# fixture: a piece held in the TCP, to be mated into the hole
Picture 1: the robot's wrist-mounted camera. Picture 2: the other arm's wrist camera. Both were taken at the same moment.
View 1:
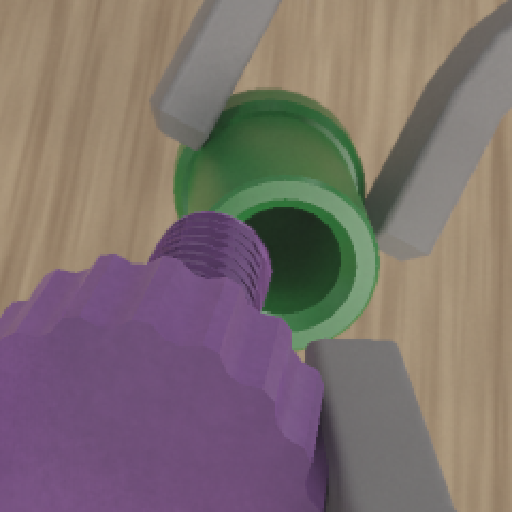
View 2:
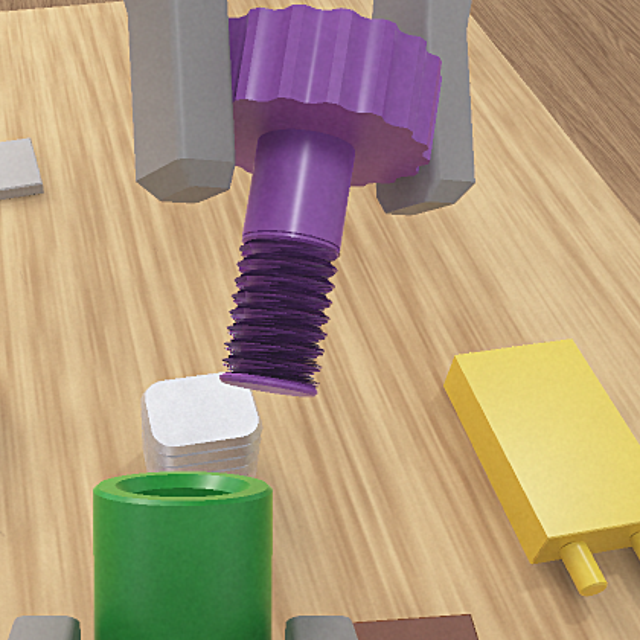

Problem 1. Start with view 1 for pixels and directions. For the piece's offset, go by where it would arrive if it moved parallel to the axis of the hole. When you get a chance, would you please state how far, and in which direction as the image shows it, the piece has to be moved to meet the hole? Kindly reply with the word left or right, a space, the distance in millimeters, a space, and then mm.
right 6.1 mm

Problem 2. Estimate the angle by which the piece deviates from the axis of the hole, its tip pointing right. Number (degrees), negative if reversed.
+12

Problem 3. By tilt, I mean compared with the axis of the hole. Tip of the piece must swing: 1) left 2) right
1

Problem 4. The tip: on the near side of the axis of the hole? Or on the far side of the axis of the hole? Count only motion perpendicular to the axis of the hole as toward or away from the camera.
near side

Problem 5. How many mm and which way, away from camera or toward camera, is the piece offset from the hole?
5.5 mm toward the camera.
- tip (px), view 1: (213, 263)
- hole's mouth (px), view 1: (284, 266)
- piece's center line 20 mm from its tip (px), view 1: (163, 388)
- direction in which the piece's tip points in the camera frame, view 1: [0.24, -0.23, 0.94]
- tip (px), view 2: (267, 389)
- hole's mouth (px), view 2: (182, 484)
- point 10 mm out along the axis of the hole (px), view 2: (182, 382)
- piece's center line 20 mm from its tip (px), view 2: (299, 189)
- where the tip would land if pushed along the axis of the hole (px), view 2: (267, 485)
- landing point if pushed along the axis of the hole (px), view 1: (210, 219)

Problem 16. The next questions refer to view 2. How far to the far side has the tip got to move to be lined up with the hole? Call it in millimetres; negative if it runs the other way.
+0.2
